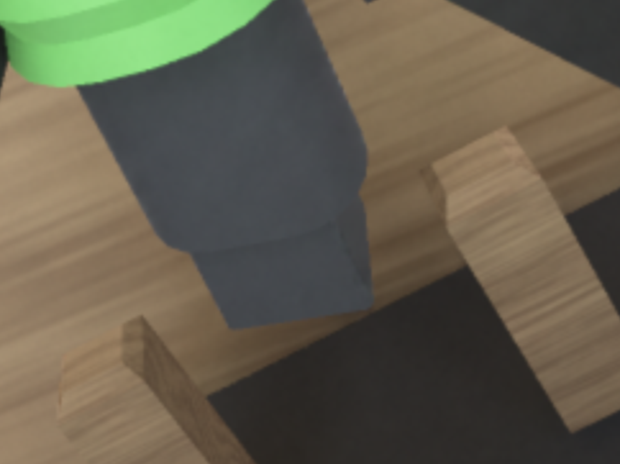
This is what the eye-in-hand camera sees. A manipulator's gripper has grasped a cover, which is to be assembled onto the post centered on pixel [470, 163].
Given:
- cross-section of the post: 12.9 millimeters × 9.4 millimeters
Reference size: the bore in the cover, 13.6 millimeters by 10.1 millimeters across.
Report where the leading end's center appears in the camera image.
(299, 265)

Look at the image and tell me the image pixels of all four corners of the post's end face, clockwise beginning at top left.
(430, 164), (492, 132), (512, 162), (447, 196)

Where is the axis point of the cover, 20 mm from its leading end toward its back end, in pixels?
(238, 140)

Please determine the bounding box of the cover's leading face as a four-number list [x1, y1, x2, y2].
[227, 203, 375, 333]

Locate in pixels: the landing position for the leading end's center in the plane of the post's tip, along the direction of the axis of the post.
(304, 272)

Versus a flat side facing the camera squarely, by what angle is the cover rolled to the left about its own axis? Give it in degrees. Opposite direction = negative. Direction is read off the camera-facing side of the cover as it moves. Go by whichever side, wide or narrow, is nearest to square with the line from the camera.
23

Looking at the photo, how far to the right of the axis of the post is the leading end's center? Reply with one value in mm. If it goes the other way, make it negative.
-24.8

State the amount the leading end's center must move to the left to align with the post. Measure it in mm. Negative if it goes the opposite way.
-24.8

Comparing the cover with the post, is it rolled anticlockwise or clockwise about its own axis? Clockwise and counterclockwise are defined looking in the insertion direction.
clockwise

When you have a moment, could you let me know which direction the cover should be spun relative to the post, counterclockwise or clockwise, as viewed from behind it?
Counterclockwise

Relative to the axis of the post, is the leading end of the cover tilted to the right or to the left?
left

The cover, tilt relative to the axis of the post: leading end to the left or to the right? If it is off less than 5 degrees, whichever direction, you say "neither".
left
